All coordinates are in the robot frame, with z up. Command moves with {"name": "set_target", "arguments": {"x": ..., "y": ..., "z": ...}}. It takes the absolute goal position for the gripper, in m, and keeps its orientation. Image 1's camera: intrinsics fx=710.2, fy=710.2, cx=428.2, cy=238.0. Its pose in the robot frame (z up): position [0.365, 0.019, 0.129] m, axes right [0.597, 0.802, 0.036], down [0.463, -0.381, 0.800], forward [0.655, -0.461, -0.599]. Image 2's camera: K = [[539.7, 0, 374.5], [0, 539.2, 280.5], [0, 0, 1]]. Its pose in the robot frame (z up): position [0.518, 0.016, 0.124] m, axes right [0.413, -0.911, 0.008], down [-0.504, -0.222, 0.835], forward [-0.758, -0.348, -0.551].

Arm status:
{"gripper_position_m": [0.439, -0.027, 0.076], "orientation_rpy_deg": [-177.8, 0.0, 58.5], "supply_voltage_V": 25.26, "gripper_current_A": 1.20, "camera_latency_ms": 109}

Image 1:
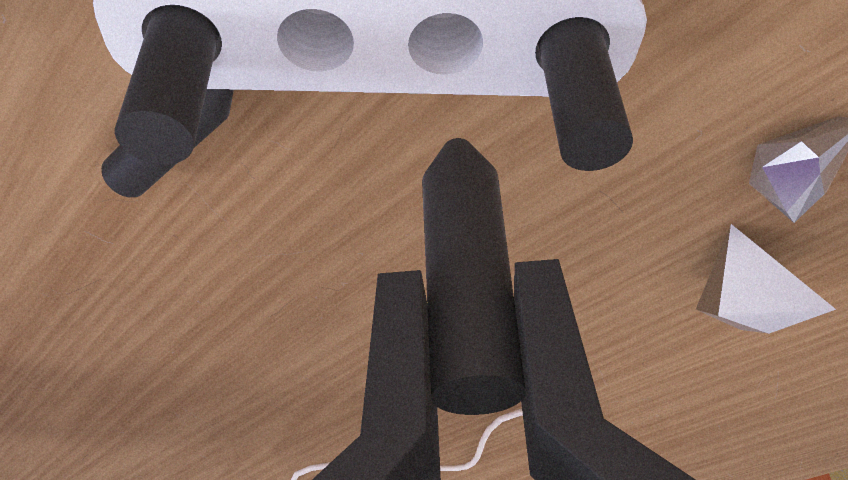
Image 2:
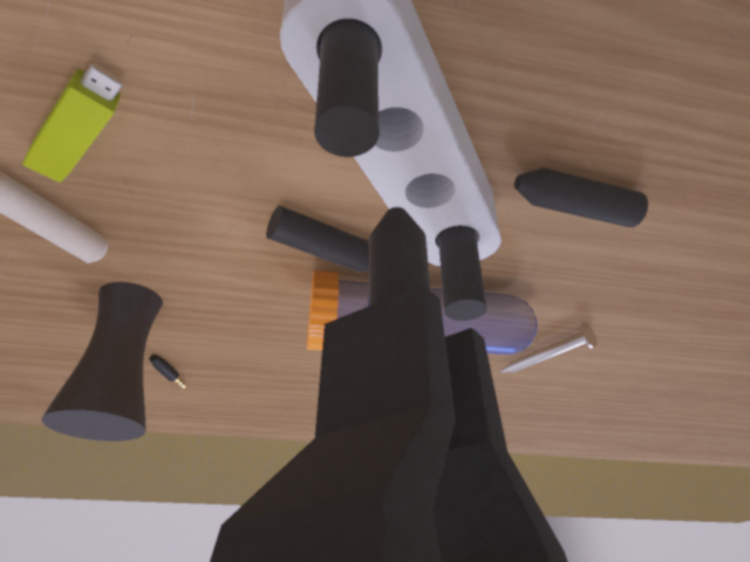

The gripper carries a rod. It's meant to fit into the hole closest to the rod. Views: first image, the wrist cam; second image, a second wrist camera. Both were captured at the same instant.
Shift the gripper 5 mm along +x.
{"name": "set_target", "arguments": {"x": 0.444, "y": -0.027, "z": 0.076}}
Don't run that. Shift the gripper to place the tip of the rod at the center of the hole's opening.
{"name": "set_target", "arguments": {"x": 0.439, "y": -0.028, "z": 0.049}}
